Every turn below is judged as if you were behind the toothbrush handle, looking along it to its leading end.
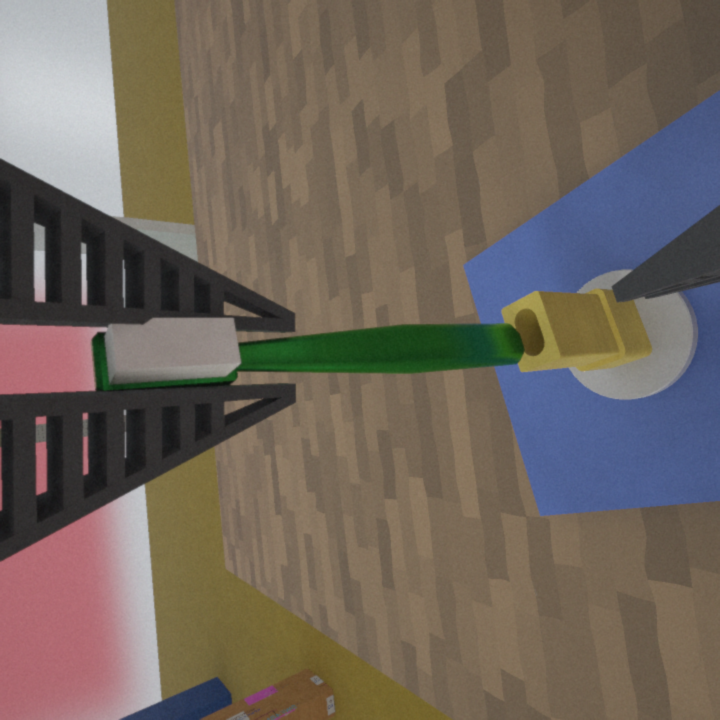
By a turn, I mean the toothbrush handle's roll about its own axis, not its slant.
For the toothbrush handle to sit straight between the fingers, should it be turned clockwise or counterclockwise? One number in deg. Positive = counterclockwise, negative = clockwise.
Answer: -18
